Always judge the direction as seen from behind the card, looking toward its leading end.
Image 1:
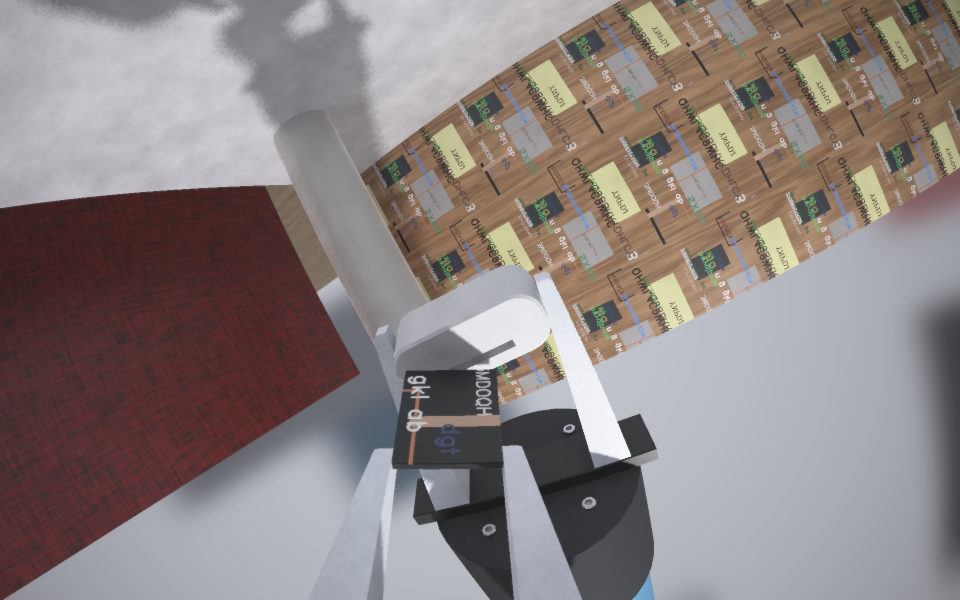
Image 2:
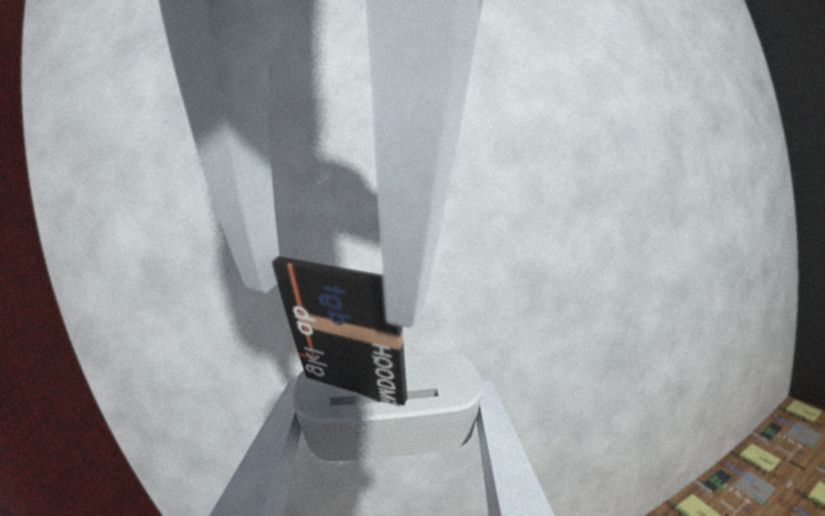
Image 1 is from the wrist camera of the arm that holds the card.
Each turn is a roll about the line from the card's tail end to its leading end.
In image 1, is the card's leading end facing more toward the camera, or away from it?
away
